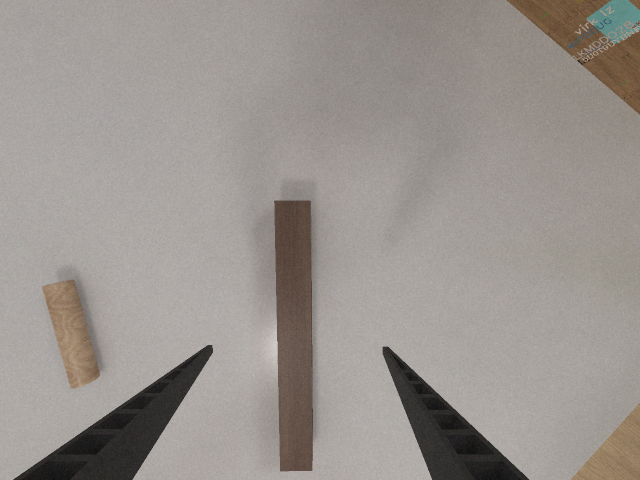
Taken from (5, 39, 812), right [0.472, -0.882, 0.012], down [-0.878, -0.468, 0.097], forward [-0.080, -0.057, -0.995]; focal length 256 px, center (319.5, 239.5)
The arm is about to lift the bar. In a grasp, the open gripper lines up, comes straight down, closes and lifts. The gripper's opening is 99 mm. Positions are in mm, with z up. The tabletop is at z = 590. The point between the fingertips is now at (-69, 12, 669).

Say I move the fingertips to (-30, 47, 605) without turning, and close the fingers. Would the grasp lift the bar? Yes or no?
Yes
